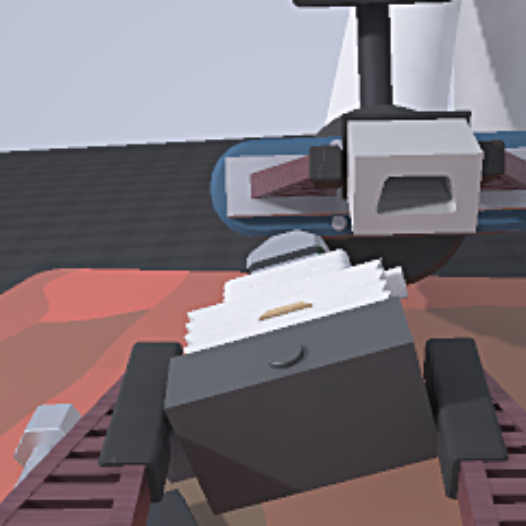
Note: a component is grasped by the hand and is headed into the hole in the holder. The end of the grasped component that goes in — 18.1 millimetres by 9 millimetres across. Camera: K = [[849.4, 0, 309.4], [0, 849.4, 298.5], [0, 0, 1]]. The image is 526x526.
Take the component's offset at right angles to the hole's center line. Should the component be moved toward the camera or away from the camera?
away from the camera
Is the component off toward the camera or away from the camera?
toward the camera
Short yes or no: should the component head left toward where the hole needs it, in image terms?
No
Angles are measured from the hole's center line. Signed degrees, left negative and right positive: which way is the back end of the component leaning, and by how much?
+3°
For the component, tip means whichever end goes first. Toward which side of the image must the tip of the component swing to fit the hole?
Right
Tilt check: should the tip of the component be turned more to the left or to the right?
right
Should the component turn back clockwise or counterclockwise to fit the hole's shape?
clockwise
